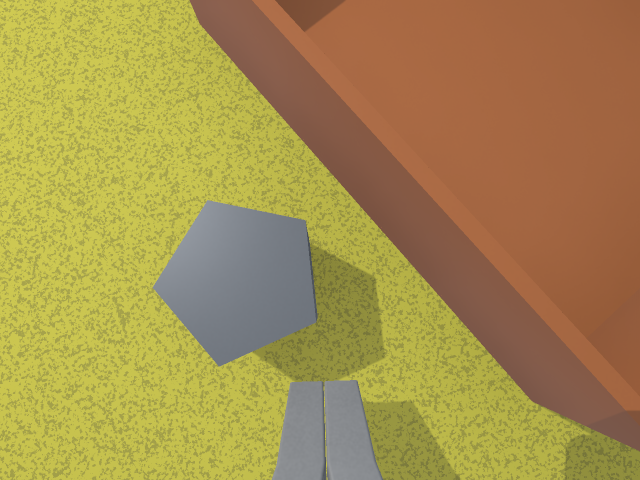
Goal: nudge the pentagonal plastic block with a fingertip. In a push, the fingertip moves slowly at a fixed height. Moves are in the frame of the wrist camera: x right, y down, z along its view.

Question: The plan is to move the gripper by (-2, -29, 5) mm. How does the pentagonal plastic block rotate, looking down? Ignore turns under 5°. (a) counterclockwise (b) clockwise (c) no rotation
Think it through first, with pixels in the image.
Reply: The push goes from (324, 396) to (314, 279).
In the image, it goes mostly up.
The center of mass is at (253, 282). Projected to the push's height, it's at (245, 279).
The push's line passes right of the center of mass.
Pushing up, right of the center of mass, turns it counterclockwise.
Answer: a
